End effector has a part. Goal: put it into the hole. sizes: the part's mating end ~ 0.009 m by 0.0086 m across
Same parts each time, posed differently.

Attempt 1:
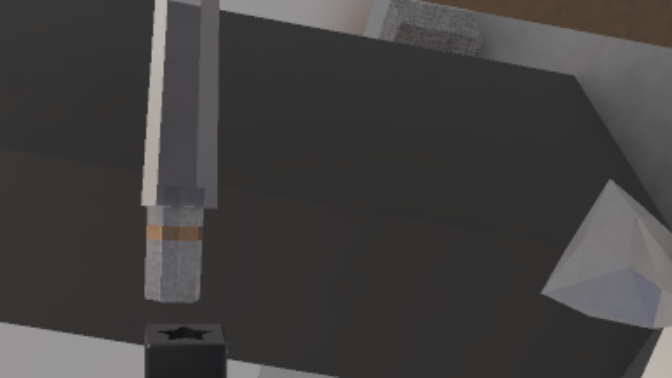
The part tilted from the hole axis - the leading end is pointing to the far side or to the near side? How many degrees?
7.7° to the near side
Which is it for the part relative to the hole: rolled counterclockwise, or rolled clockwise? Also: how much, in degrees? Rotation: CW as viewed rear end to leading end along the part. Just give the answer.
7.6° counterclockwise
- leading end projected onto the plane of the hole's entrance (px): (173, 333)

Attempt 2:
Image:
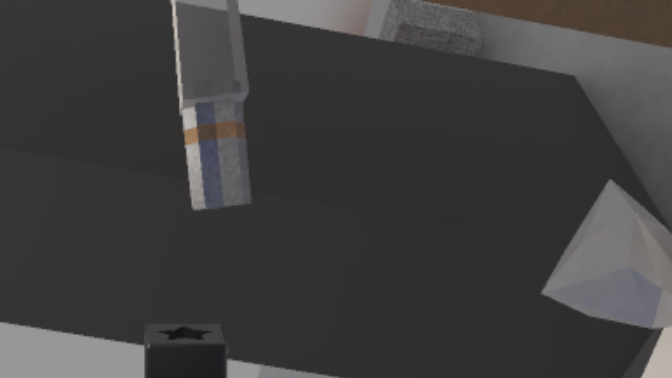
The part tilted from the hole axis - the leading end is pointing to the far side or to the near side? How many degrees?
8.4° to the near side
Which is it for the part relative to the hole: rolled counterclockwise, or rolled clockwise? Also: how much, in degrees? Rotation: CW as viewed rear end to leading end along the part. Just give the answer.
0.1° clockwise
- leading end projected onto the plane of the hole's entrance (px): (219, 340)

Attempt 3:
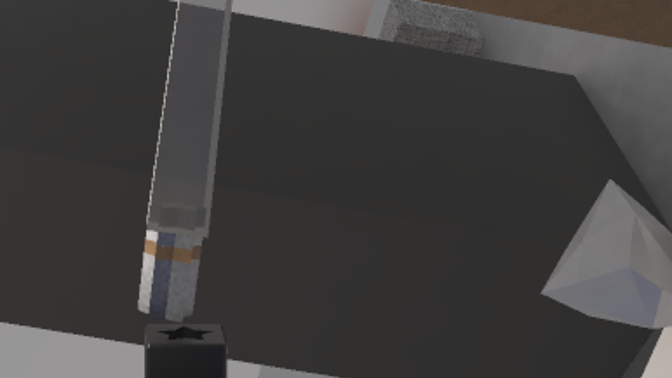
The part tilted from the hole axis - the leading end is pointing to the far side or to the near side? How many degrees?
0.0°
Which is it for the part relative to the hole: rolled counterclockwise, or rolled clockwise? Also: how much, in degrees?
0.1° clockwise
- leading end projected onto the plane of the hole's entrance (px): (164, 331)

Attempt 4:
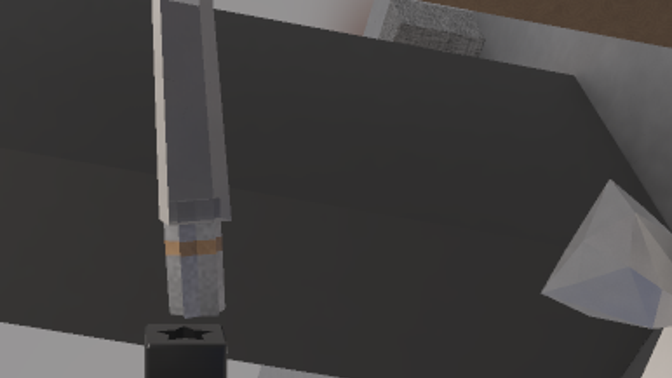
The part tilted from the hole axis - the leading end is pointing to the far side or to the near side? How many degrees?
4.5° to the near side
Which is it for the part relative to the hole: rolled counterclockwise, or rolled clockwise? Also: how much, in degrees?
4.5° counterclockwise
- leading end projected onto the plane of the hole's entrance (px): (198, 335)
